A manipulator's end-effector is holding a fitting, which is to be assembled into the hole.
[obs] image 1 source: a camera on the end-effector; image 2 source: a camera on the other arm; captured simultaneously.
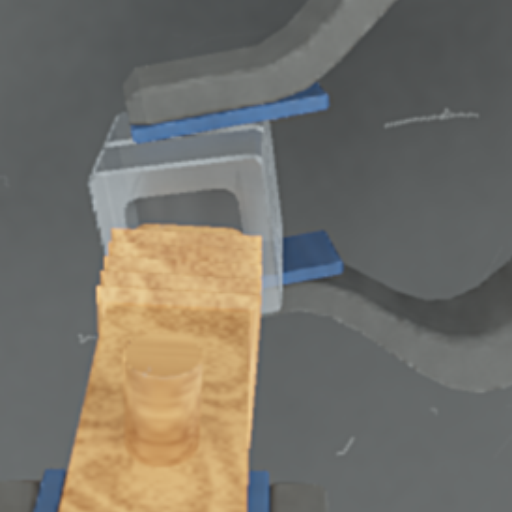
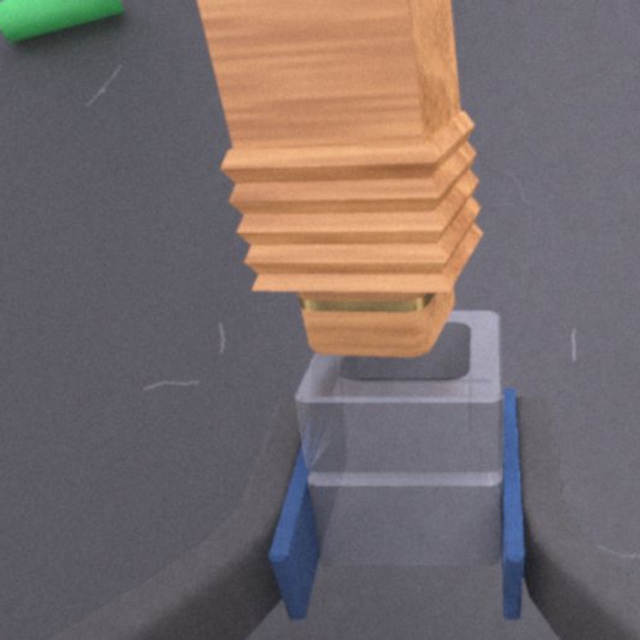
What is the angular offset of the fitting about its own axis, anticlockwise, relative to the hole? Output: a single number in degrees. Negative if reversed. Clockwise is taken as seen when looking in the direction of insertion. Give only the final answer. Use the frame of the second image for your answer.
-11
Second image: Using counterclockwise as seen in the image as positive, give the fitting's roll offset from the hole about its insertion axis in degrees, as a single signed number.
-11
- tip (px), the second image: (386, 327)
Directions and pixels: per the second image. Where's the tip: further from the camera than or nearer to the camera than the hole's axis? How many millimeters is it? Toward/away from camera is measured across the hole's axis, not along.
0.4 mm further
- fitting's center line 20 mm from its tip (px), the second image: (357, 144)
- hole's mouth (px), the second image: (408, 348)
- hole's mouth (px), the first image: (187, 246)
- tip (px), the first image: (188, 273)
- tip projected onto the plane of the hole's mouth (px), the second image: (387, 348)
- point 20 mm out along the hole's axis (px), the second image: (398, 170)
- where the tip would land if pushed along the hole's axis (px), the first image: (190, 263)
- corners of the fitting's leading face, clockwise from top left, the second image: (353, 302), (455, 303), (426, 357), (308, 354)
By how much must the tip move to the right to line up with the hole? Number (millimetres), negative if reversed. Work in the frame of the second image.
2.3
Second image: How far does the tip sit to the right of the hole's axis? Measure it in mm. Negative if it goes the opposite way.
-2.3
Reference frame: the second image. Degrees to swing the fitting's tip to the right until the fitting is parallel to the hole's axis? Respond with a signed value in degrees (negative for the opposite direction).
-4
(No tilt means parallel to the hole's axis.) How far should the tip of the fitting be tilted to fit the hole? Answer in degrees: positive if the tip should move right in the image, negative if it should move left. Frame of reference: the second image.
-4°
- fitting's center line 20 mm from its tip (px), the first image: (177, 372)
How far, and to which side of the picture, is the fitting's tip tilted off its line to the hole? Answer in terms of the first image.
2° to the left
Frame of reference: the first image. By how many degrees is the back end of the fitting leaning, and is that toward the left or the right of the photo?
2°, toward the right.
